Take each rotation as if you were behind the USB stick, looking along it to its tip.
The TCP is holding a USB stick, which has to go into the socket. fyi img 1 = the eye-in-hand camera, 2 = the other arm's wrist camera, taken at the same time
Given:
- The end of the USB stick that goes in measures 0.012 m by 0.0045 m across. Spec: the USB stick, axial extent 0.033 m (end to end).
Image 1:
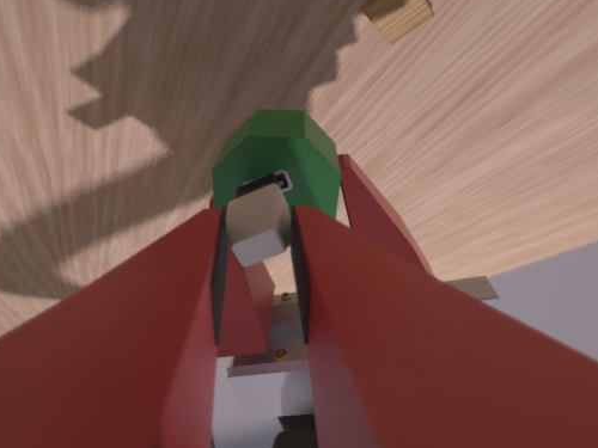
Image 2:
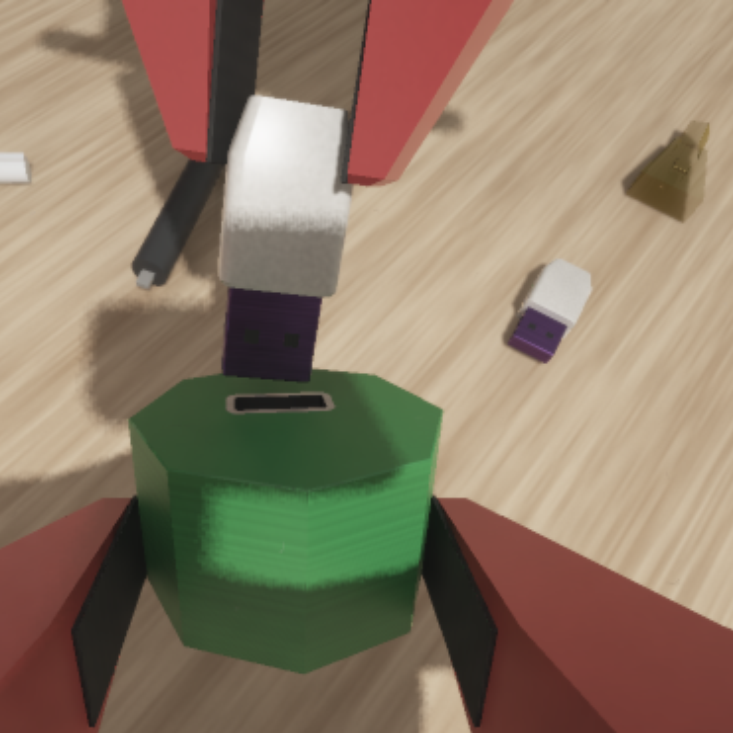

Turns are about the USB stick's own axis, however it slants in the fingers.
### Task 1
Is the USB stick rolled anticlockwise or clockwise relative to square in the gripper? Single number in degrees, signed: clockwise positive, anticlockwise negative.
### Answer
-23.4
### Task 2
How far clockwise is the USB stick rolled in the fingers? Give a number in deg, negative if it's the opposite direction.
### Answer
-23.4
